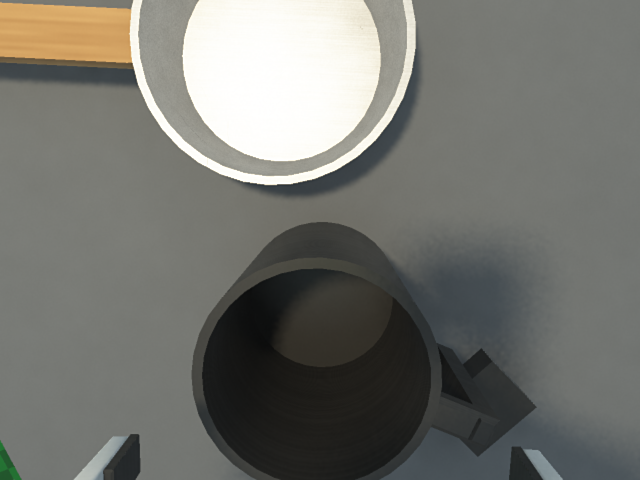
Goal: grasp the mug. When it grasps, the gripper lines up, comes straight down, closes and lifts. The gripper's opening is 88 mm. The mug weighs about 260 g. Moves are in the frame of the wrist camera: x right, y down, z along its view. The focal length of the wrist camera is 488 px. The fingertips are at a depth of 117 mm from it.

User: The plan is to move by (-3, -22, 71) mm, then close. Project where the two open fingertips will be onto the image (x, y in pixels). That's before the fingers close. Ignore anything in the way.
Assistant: (200, 316) and (428, 322)

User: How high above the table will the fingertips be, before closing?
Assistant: 74 mm

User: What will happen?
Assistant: It's held firmly, and lifts cleanly.
